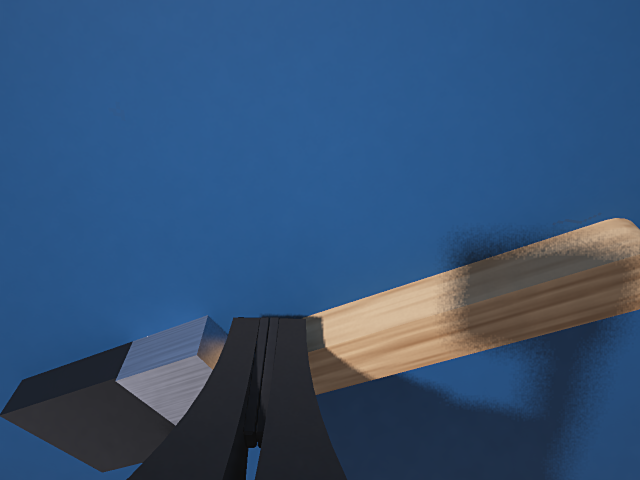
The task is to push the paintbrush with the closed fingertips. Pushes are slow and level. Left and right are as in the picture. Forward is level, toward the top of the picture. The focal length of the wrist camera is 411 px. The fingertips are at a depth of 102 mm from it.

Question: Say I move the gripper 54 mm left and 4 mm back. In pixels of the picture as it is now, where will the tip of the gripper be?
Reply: [59, 335]

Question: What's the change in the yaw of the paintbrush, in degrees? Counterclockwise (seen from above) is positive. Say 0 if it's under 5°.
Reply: 0

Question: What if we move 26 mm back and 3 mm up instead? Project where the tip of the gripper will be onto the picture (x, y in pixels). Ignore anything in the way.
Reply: [276, 393]

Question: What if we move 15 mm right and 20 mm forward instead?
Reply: [332, 265]

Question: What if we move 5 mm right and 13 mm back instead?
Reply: [292, 357]

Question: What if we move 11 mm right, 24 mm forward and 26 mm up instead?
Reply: [313, 349]

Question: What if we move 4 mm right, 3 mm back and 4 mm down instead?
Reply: [287, 320]
